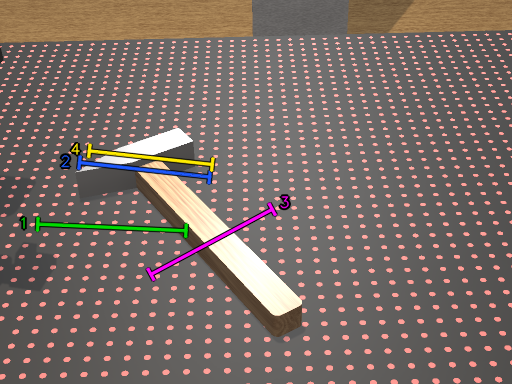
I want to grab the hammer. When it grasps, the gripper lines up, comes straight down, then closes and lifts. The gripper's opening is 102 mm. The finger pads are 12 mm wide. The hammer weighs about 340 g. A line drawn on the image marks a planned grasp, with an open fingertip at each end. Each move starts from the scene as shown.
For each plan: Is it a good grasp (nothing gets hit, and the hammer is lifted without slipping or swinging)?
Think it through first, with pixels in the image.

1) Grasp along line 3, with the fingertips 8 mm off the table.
Open fingertips: [150, 274] and [272, 209]
Way in: clear.
The fingers overlap it by 10 mm from their tips.
Width at the pads: 21 mm
Once gripped, the pads press on it about 5° from head-on.
Weight: about 340 g
Center of mass: [151, 170], 93 mm horizontally from the middle of where it's gripped
That's more twist than the pads can resist.
Answer: No

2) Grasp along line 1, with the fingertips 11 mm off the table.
Open fingertips: [37, 224] and [185, 230]
Way in: a finger hits the hammer at [196, 228].
Answer: No
